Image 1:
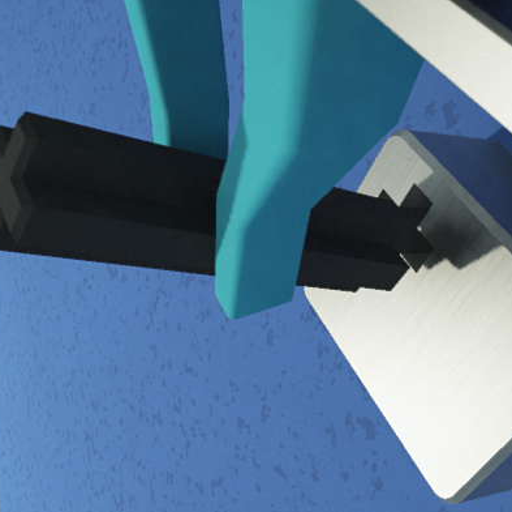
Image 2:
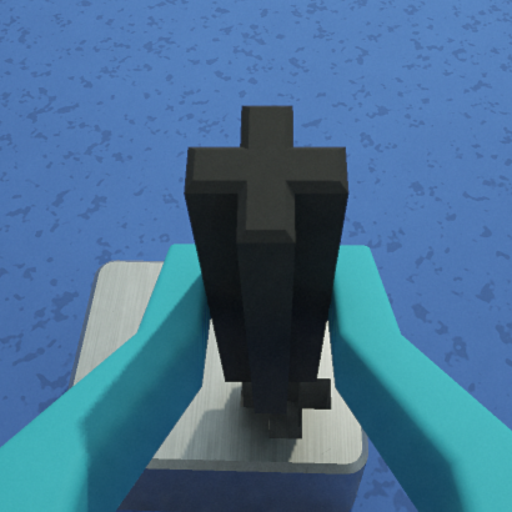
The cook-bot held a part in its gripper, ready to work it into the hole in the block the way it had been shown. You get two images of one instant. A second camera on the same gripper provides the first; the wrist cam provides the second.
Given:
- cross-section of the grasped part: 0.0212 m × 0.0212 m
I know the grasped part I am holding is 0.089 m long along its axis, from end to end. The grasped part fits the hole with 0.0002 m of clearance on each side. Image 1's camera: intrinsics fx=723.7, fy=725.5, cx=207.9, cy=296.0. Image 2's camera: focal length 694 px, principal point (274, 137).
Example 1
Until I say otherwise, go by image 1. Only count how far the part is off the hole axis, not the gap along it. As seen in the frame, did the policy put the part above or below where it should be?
Below
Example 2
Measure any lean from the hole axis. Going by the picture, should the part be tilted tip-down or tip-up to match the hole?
tip-up
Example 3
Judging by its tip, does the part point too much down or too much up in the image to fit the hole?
down
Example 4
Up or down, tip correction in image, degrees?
Up 6.6°
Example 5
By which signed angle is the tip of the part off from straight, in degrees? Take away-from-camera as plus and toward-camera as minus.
+6.4°
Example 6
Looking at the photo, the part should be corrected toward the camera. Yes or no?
No
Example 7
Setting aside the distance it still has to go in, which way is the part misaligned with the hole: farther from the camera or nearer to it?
Nearer
